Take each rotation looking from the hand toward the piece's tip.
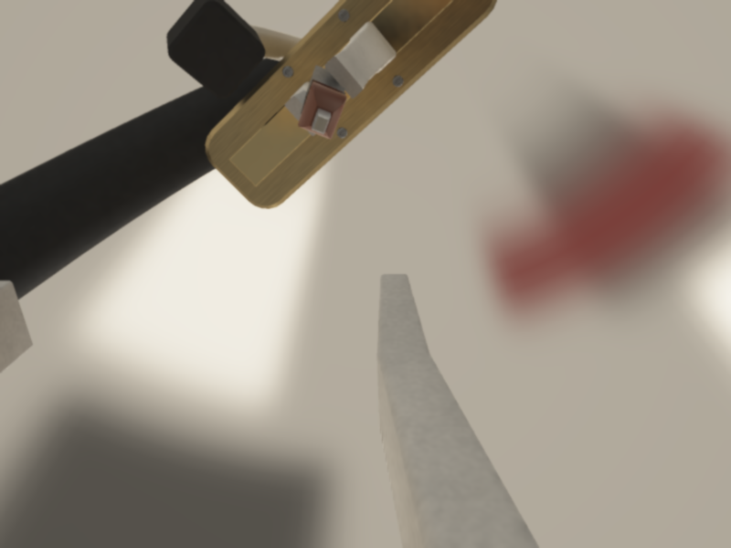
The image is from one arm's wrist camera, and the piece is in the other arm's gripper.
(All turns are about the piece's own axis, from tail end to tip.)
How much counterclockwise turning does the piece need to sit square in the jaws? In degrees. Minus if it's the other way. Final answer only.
26
